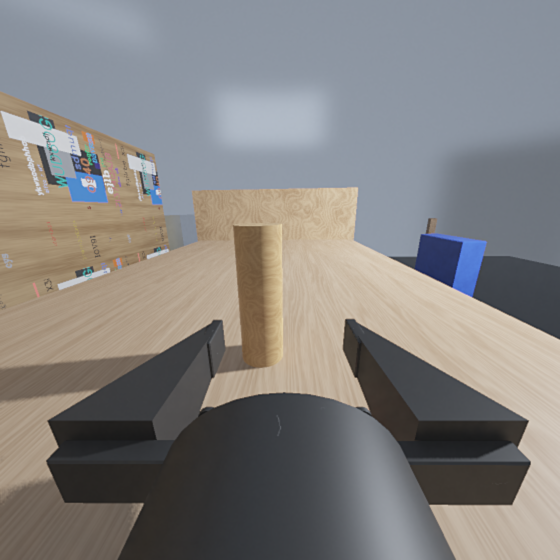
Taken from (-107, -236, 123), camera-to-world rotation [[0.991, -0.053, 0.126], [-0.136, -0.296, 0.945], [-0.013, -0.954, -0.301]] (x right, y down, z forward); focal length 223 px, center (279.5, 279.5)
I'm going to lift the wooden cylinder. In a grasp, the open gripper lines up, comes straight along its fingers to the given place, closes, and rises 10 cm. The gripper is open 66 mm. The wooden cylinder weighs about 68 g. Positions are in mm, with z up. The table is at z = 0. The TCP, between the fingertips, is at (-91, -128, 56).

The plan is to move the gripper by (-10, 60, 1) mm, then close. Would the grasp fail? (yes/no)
no
